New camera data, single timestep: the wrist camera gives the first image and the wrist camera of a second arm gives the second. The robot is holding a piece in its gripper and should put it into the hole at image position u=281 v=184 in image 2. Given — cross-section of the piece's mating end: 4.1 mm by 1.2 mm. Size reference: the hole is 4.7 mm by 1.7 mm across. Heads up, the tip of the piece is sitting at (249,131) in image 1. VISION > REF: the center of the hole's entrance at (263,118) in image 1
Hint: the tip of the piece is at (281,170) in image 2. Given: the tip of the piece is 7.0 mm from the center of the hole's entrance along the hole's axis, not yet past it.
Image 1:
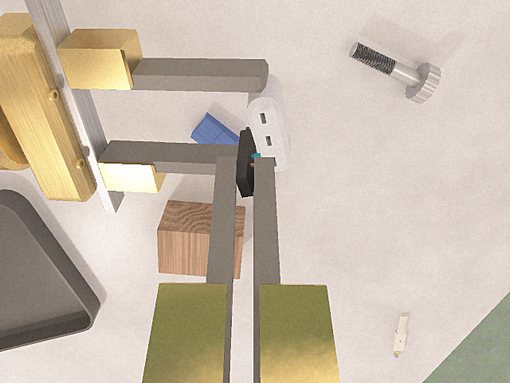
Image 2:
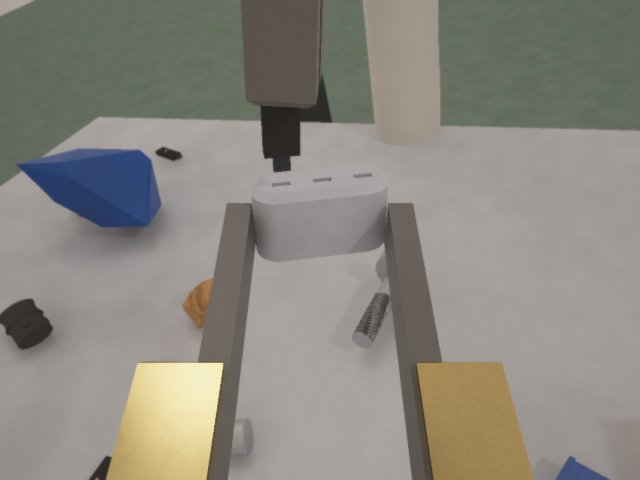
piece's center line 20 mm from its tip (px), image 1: (245,166)
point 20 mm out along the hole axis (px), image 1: (262,150)
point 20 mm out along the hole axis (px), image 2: (276,110)
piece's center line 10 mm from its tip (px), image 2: (280,132)
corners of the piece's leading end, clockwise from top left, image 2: (272,170), (290,168), (290,171), (273,172)
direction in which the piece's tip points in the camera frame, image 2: [-0.02, 0.78, 0.63]
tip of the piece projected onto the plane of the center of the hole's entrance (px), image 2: (283,195)
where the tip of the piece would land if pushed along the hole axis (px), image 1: (249,120)

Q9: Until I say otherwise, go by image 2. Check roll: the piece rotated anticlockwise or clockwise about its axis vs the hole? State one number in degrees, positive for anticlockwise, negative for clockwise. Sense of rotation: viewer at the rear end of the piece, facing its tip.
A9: 2

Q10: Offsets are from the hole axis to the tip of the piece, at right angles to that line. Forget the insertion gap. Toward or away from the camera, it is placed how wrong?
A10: Too much toward the camera

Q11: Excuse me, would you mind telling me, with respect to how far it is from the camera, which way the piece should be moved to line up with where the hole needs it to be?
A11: Farther from the camera

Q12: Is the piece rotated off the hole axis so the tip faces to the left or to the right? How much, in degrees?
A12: 2° left

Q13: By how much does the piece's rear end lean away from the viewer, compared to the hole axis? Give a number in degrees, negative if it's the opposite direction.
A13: -1

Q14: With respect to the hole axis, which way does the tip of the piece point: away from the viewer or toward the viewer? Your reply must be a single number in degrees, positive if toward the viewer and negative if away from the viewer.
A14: -1

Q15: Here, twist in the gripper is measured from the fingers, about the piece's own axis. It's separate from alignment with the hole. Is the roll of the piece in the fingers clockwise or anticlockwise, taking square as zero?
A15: anticlockwise

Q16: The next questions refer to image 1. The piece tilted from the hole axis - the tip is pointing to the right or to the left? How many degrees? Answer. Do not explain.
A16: 1° right
